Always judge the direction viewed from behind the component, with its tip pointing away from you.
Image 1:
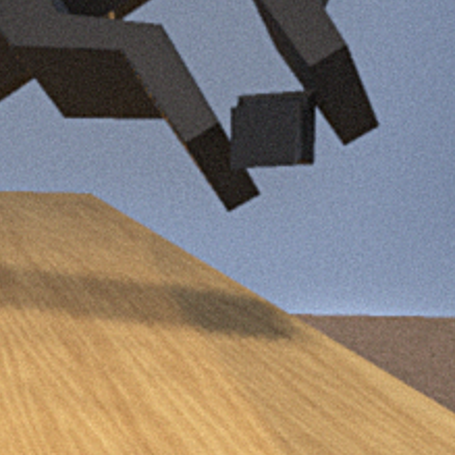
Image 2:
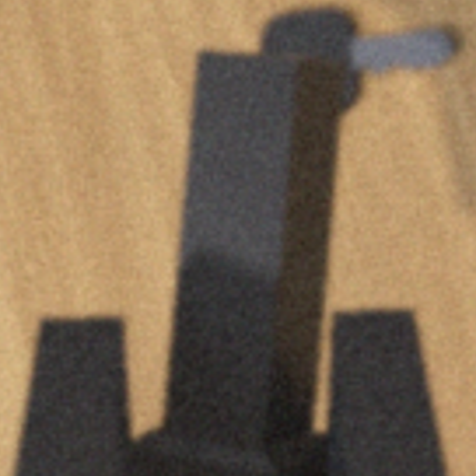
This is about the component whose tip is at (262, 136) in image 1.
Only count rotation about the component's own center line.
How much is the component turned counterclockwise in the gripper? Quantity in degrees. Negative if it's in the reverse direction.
29
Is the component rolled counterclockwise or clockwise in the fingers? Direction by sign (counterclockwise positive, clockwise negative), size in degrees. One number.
29
